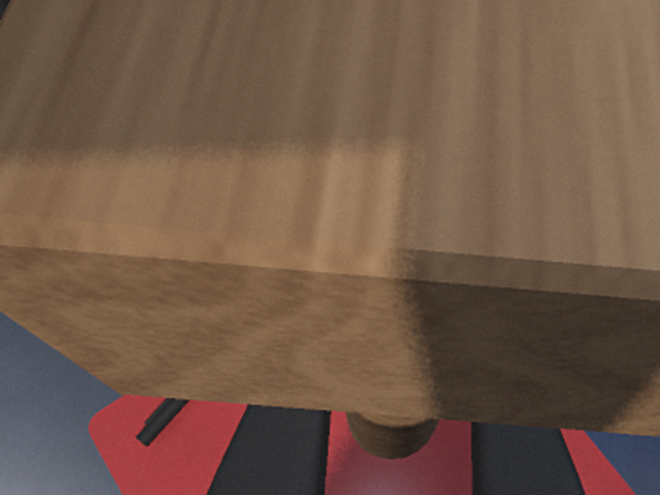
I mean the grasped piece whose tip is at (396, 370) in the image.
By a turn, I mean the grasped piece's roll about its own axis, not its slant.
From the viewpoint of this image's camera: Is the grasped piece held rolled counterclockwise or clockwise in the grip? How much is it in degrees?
Clockwise, 3°

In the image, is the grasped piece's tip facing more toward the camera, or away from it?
Away
